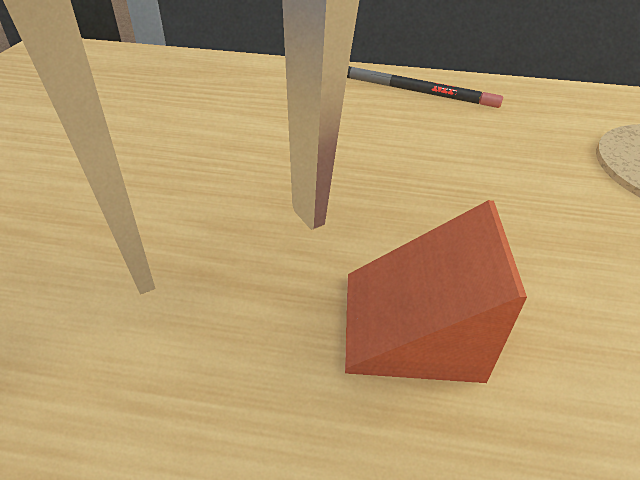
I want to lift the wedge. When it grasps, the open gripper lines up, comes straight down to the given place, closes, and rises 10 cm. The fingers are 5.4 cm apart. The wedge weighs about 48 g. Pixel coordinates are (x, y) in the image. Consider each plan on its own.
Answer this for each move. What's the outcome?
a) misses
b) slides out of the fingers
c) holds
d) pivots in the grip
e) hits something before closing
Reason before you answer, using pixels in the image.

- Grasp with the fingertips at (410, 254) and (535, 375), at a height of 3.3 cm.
Way in: clear.
The fingers overlap it by 1.1 cm from their tips.
They meet a corner or a slope.
That's too steep for friction to hold.
Answer: b

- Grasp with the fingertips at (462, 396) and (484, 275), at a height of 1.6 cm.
Way in: a finger hits the wedge at (490, 206).
Answer: e
